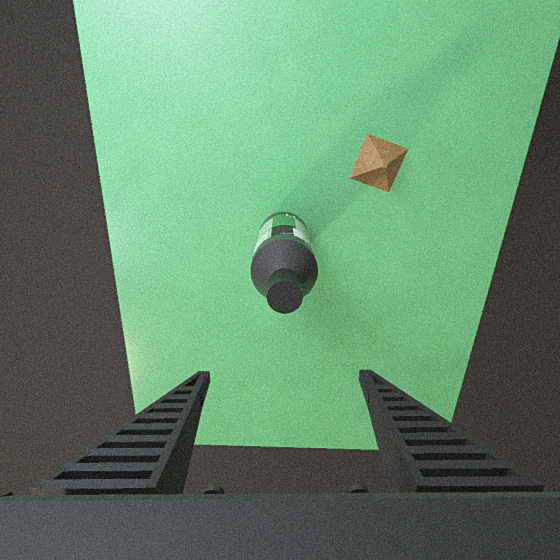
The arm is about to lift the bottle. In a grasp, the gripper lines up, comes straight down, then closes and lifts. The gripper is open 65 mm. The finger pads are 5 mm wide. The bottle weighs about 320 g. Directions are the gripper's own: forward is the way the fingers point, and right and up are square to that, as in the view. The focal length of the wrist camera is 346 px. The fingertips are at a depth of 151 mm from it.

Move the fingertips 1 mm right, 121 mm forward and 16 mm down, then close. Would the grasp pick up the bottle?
Yes.

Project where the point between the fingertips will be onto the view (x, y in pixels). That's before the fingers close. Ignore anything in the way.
(284, 294)

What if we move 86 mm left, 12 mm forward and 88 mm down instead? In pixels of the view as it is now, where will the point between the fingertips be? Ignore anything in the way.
(133, 492)

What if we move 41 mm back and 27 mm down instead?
(285, 509)

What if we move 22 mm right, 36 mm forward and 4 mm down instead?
(324, 339)

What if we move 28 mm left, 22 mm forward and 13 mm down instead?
(230, 370)

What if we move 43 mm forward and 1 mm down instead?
(283, 328)

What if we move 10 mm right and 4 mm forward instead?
(307, 369)

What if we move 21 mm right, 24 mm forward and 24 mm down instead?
(323, 384)

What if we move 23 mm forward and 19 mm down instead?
(284, 378)
